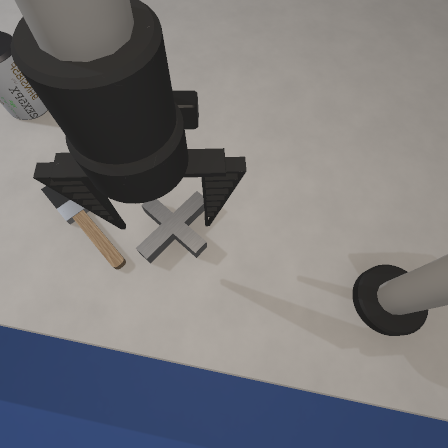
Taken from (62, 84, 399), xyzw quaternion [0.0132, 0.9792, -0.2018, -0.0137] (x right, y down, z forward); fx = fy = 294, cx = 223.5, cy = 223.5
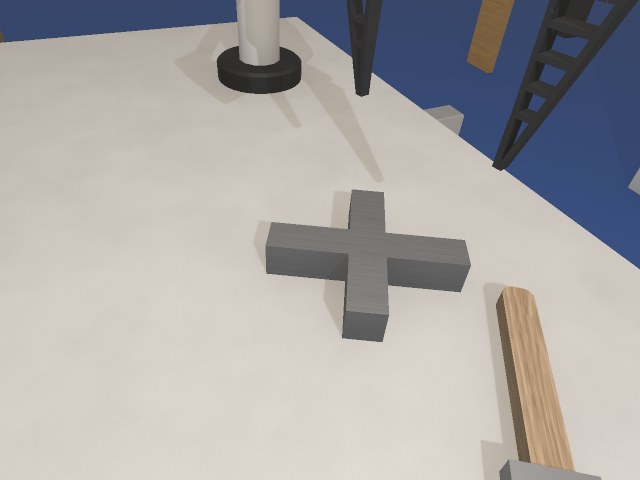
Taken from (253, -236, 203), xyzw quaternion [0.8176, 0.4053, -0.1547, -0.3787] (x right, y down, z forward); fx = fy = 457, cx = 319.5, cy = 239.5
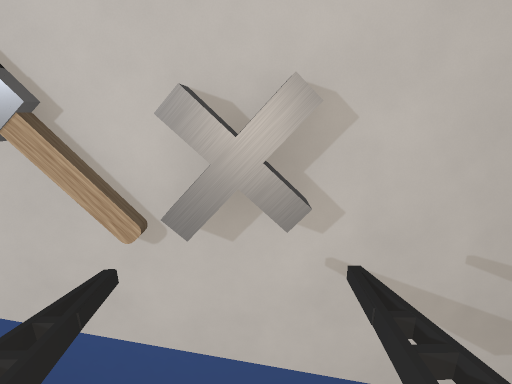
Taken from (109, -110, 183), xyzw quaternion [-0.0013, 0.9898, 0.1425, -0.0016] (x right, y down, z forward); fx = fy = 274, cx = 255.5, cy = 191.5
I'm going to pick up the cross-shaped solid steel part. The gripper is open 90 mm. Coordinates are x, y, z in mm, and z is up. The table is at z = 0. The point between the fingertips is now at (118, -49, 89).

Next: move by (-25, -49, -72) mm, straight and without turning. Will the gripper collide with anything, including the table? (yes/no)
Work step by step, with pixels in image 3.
Path of the gripper's tip: (232, 274) to (282, 132)
Height above the table: 89 mm to 17 mm
After 83 mm, a finger hits the cross-shaped solid steel part at (200, 147).
Answer: yes

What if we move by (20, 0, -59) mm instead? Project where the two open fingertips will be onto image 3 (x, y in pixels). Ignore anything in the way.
(131, 219) and (281, 217)

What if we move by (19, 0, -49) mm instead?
(126, 225) and (285, 223)

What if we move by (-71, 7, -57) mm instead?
(283, 231) and (433, 228)

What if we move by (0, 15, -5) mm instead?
(128, 300) and (339, 297)

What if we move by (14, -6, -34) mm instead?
(121, 226) and (299, 223)

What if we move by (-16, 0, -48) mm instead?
(187, 227) and (348, 224)

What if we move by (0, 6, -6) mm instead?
(126, 280) and (341, 276)
